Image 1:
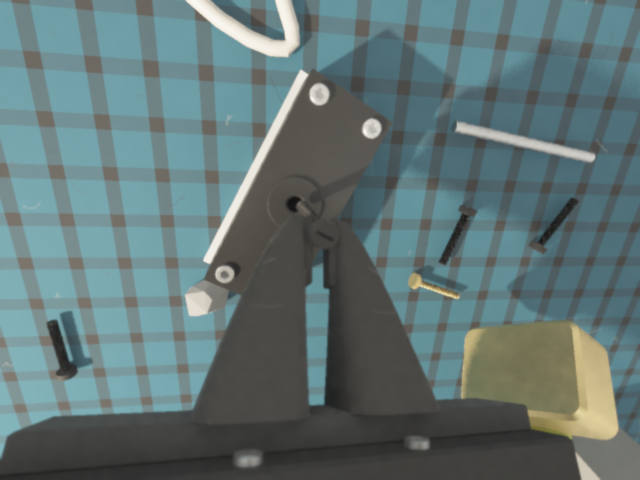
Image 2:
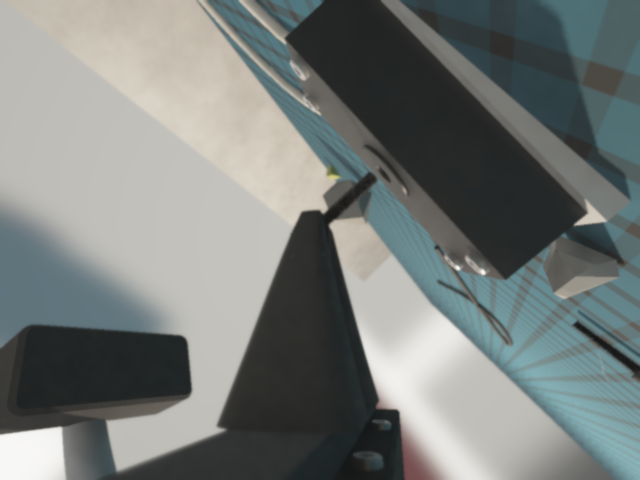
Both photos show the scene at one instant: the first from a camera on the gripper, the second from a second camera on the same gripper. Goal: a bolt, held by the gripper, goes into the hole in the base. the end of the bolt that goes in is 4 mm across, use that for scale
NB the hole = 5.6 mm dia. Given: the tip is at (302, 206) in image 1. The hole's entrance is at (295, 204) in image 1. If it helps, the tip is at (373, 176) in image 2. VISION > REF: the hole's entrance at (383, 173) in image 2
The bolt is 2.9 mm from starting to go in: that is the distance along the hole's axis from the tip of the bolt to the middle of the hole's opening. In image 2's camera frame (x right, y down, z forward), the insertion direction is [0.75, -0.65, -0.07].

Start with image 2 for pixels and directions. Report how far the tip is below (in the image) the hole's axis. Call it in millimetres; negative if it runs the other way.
-1

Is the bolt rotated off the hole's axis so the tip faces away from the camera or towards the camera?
away

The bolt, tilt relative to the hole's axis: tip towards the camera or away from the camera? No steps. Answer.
away

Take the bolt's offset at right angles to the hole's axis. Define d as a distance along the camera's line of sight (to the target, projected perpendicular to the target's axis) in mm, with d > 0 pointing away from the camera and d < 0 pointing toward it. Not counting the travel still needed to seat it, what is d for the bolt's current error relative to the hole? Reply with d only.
-2
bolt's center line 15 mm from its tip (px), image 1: (313, 220)
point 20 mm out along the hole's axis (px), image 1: (302, 217)
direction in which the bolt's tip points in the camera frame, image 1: [-0.26, -0.37, 0.90]
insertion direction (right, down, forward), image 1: [-0.17, -0.28, 0.95]
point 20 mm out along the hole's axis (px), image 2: (329, 220)
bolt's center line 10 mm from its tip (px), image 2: (346, 200)
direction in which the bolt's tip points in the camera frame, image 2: [0.74, -0.67, 0.06]
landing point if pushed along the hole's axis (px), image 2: (381, 169)
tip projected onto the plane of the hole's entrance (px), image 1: (301, 204)
